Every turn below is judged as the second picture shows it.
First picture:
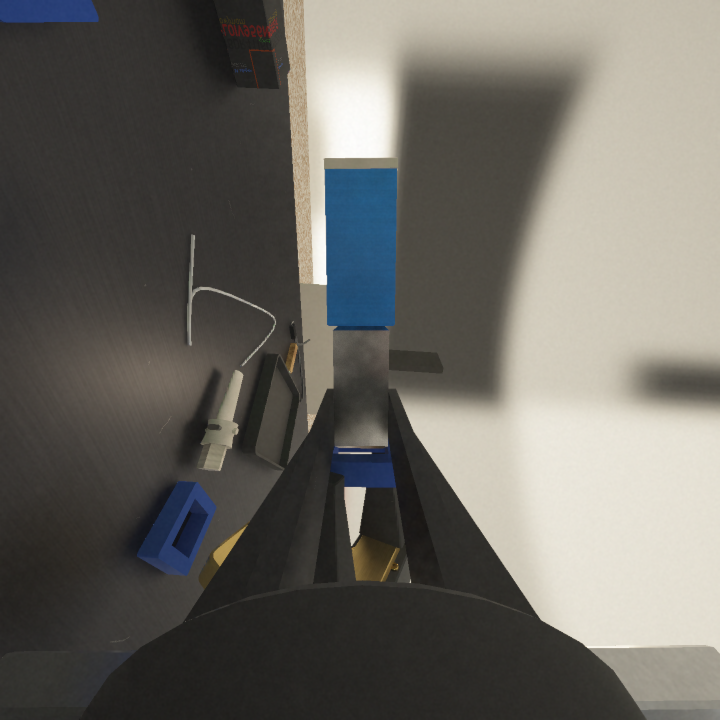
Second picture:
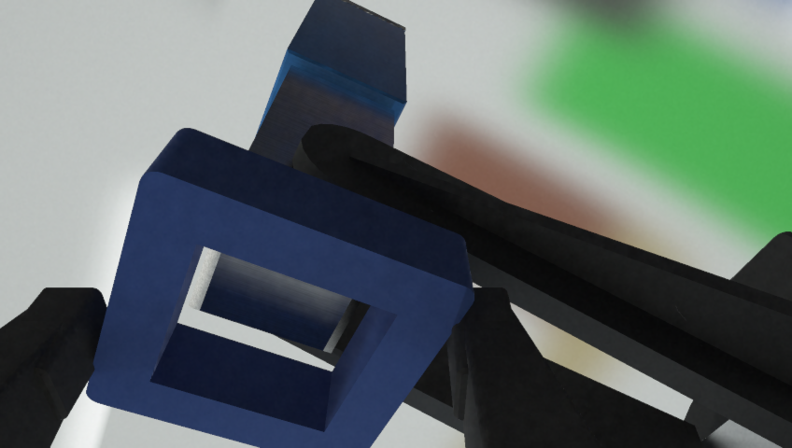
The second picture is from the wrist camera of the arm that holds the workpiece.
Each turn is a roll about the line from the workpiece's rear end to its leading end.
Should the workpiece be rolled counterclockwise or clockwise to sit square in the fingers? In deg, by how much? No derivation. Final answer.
Counterclockwise, 25°
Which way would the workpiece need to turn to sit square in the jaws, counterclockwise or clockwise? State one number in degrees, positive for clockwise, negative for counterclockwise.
-25
